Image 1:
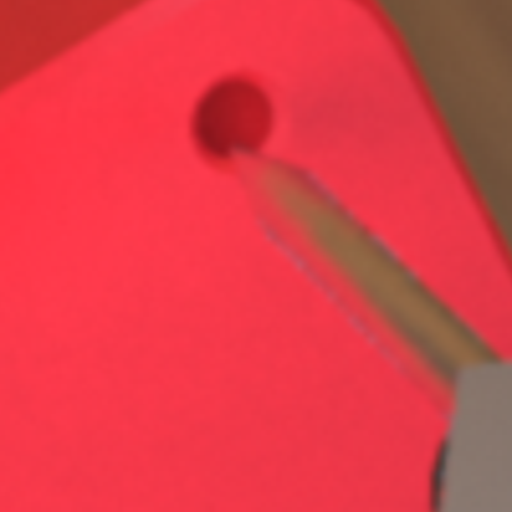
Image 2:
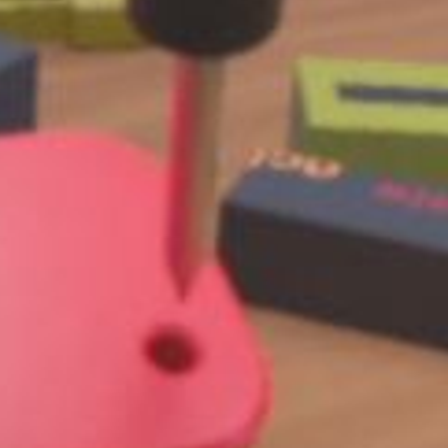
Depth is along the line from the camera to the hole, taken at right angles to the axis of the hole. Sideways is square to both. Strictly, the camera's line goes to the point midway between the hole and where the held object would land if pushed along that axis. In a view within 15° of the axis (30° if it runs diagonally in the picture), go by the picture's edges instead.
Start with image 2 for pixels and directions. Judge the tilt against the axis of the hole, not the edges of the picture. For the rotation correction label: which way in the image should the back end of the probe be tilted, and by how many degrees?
Right, 10°
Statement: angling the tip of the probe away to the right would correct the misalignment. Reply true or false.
false
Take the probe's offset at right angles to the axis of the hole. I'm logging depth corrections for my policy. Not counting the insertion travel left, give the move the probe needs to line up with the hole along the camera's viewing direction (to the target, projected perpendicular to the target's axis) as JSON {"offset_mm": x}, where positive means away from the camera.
{"offset_mm": -2.3}
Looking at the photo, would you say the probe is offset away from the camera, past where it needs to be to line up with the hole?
Yes
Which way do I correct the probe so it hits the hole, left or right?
right
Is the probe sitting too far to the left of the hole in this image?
Yes
